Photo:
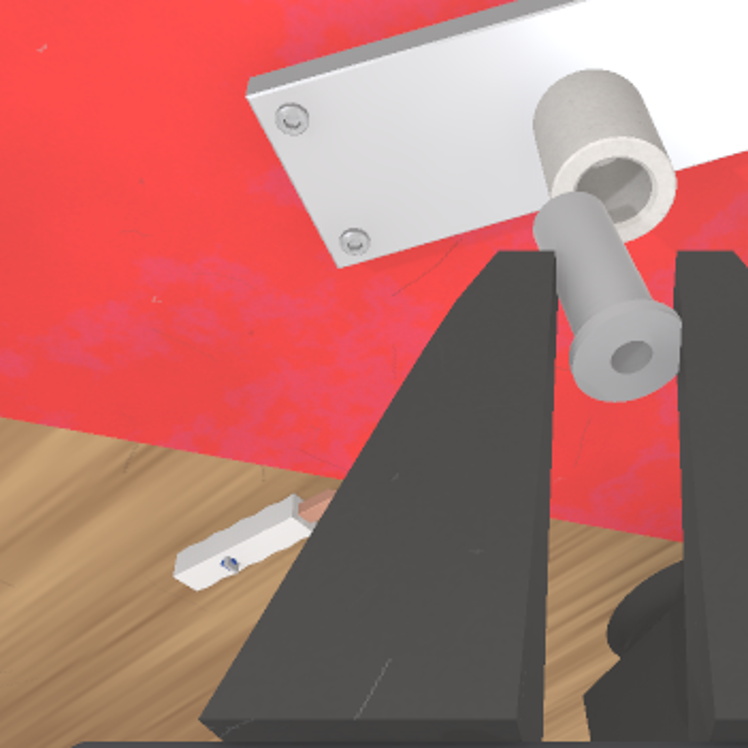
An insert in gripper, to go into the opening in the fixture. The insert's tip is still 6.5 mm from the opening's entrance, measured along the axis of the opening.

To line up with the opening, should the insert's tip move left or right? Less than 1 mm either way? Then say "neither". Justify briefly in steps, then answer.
Tip at (570, 224), opening at (614, 194)
Gap along the axis ≈ 6.5 mm
Pushed straight in, it lands at (564, 200)
Its miss has a component of 50.3 px left
Scale that way ≈ 6.32 px/mm
Offset = 50.3 / 6.32 = 8.0 mm
Answer: Right
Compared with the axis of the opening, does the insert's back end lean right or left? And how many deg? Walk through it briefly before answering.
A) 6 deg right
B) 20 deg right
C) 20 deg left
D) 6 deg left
Tip at (570, 224)
30 mm back along its center line: (629, 353)
If it were straight, that would be at (606, 357)
The difference has a component of 23.5 px right
At about 7.74 px/mm, that's 23.5 / 7.74 = 3.0 mm
Its back end leans asin(3.0 / 30) = 6° that way, so its tip points left
Answer: A
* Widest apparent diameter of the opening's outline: 78 px
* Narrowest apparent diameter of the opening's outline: 64 px
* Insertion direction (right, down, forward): [-0.19, -0.64, 0.74]
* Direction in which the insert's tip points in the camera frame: [-0.29, -0.63, 0.72]
